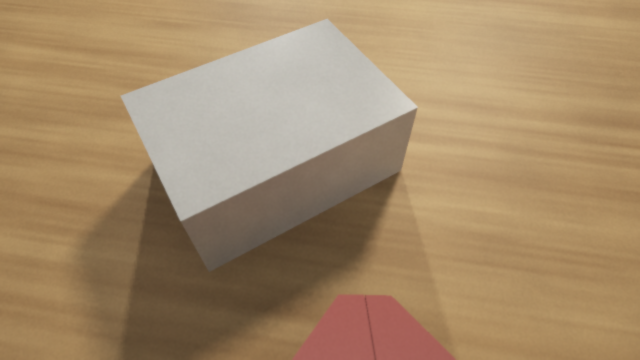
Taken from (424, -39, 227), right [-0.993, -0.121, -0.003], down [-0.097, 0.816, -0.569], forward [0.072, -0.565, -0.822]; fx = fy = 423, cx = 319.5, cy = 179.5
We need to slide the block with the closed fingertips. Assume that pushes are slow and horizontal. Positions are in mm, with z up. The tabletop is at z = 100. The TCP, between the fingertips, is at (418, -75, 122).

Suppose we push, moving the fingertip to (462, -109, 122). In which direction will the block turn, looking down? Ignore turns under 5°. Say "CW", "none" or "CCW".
CW
